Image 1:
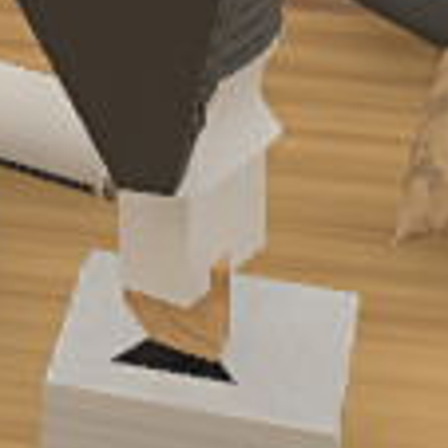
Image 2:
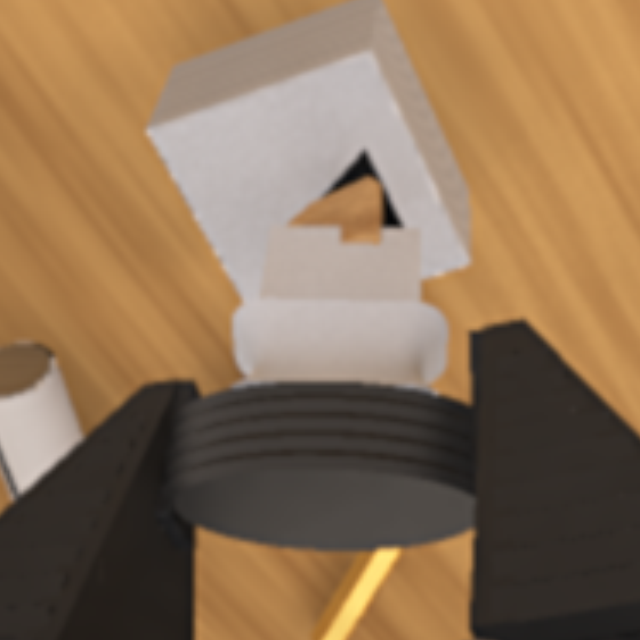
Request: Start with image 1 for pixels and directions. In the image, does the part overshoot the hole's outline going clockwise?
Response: Yes.
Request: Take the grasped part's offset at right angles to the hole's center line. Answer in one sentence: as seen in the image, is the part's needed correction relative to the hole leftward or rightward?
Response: Its needed correction is leftward.
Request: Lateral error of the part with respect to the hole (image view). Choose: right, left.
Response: Right
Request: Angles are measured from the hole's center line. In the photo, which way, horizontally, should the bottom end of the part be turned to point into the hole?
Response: Left
